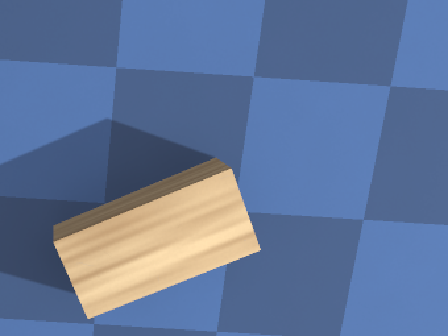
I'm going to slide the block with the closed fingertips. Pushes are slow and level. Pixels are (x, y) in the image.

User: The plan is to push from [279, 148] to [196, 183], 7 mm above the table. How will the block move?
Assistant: It slides, and turns counterclockwise by about 15° (seen from above).
